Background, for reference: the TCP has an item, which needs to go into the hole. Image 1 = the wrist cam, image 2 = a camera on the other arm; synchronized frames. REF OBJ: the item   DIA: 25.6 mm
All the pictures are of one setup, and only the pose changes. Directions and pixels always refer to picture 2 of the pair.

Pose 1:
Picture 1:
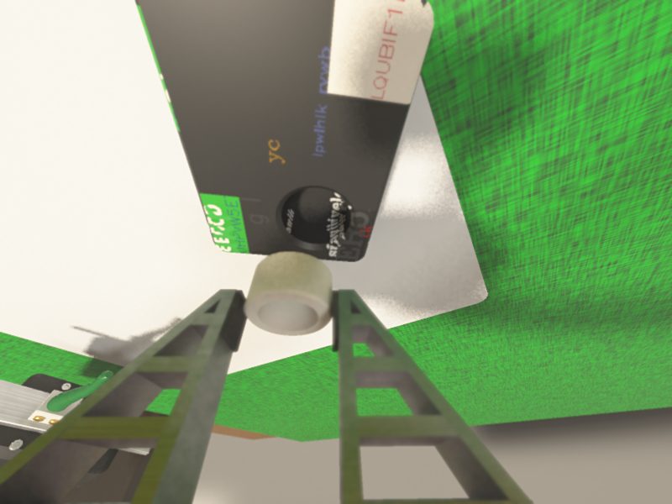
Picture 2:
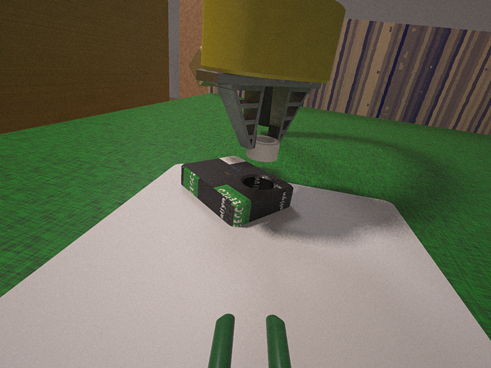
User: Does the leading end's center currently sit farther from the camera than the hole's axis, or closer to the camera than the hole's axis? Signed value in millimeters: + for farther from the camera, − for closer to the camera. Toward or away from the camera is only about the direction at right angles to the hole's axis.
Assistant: -7.2
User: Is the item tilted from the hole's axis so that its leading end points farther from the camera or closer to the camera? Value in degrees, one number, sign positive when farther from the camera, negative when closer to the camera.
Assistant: 0
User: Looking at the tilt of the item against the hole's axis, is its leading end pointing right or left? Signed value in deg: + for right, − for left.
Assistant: 0
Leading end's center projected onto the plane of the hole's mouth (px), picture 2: (257, 184)

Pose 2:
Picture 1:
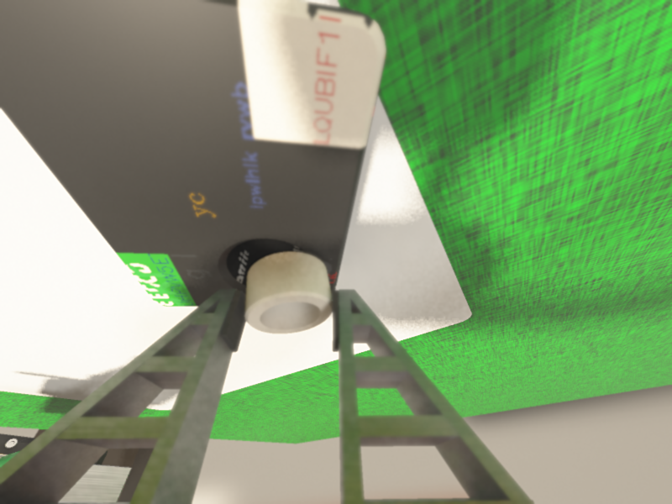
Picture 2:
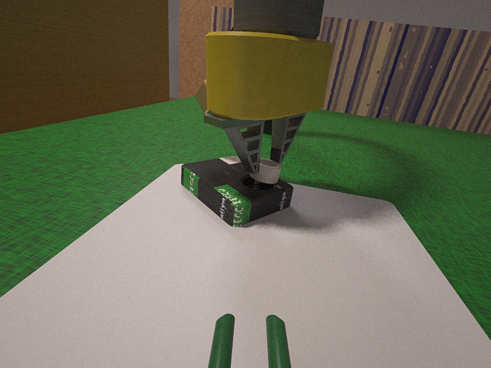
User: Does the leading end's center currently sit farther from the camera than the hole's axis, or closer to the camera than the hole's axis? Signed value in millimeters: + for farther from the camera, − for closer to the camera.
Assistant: 5.2
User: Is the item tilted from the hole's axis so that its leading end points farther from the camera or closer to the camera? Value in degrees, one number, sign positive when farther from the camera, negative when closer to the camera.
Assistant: -3
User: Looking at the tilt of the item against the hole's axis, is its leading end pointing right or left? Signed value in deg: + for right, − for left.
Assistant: -6
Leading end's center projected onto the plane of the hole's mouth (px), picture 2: (263, 179)

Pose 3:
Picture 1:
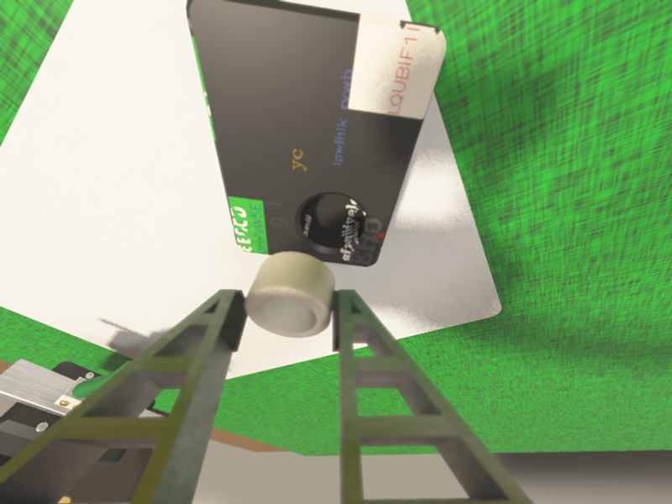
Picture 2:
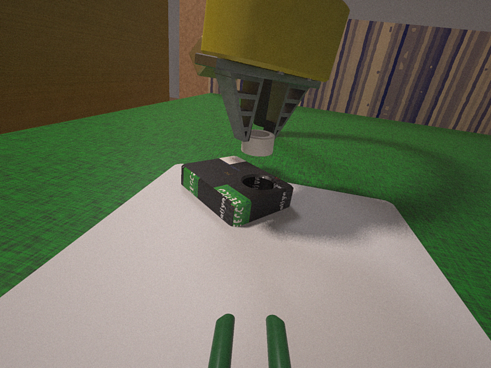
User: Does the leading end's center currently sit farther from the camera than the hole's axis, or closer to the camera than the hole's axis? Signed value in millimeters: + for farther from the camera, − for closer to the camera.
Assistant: -7.8
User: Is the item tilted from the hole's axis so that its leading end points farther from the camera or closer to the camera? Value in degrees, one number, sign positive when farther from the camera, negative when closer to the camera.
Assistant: 2
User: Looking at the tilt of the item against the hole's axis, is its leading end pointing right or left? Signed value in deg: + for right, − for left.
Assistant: 2
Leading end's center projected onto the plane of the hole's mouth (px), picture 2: (252, 184)

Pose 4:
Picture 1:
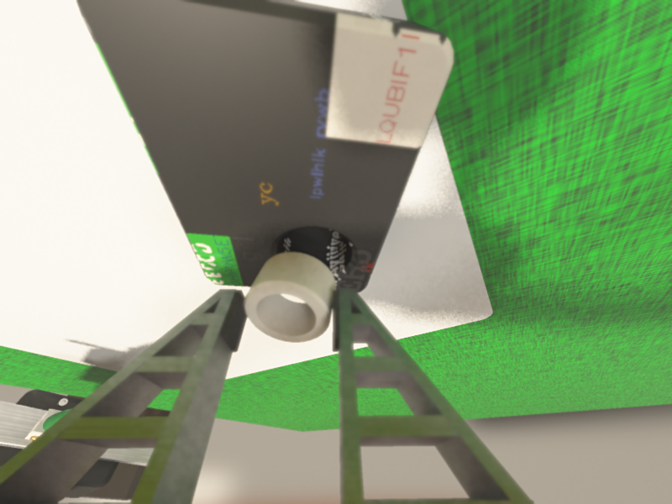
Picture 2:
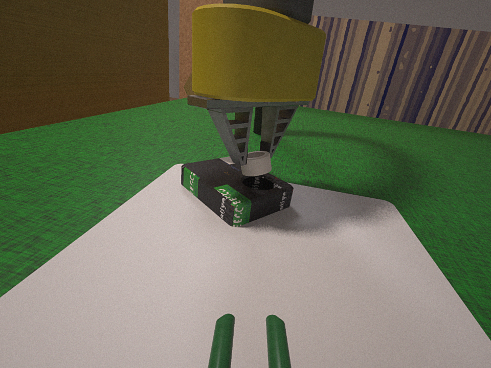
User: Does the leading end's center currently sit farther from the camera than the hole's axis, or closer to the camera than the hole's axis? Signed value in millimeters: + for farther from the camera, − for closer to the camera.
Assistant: -3.8
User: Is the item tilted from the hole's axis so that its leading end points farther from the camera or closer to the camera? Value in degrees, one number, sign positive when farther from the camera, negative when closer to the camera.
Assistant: -3
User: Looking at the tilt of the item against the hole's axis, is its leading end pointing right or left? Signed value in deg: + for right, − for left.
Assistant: 15
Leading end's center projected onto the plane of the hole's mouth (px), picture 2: (255, 182)

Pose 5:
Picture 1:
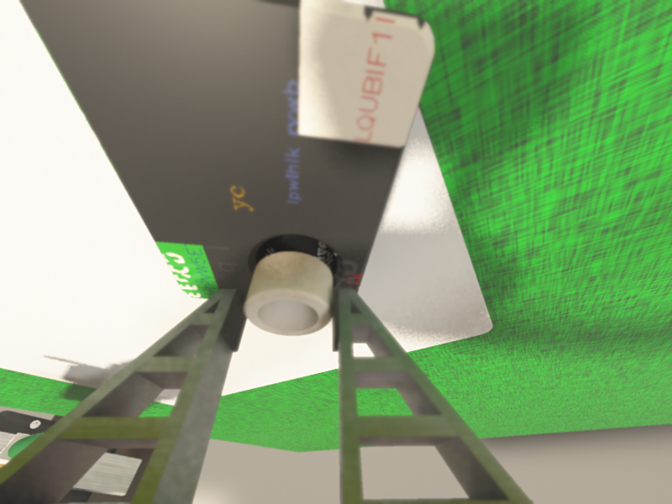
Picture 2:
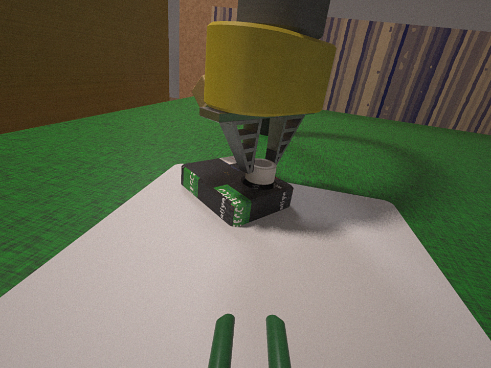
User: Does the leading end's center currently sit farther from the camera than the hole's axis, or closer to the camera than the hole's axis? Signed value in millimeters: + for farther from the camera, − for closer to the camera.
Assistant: -0.9
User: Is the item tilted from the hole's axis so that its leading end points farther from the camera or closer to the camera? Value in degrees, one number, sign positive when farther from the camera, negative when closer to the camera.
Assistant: 0
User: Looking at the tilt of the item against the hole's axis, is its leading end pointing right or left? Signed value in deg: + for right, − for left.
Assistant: 0
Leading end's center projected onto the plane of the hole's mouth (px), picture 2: (259, 181)
